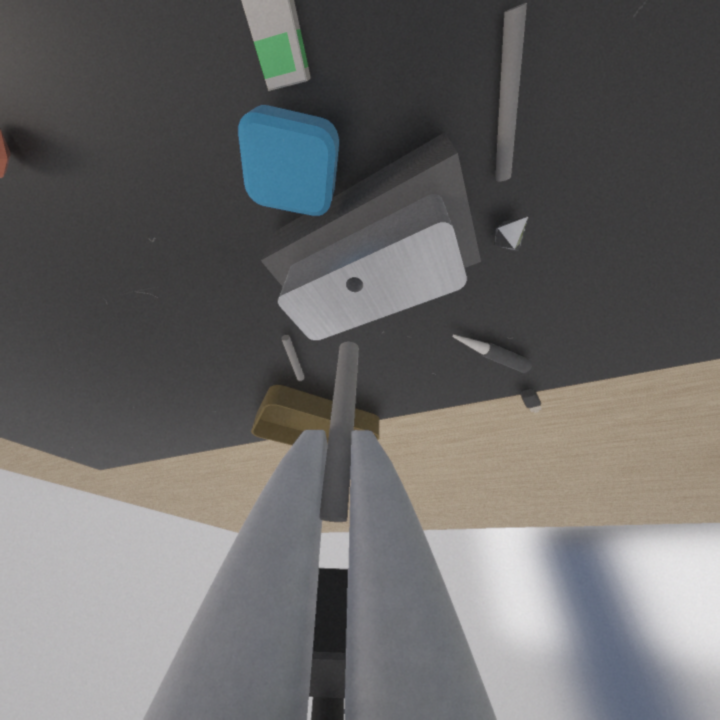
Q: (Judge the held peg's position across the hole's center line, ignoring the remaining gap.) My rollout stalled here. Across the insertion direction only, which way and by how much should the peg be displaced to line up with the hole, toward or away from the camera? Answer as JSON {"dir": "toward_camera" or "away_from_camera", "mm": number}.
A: {"dir": "toward_camera", "mm": 1.1}
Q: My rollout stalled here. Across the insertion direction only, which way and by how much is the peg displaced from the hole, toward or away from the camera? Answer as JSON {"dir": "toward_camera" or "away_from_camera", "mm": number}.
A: {"dir": "away_from_camera", "mm": 1.1}
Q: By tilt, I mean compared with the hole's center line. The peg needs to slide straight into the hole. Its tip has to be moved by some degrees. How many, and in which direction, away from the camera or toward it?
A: 2 degrees, away from the camera.
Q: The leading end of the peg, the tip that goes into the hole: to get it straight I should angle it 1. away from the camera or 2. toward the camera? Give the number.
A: 1
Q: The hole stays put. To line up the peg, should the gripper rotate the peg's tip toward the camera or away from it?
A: Rotate the tip 2° away from the camera.
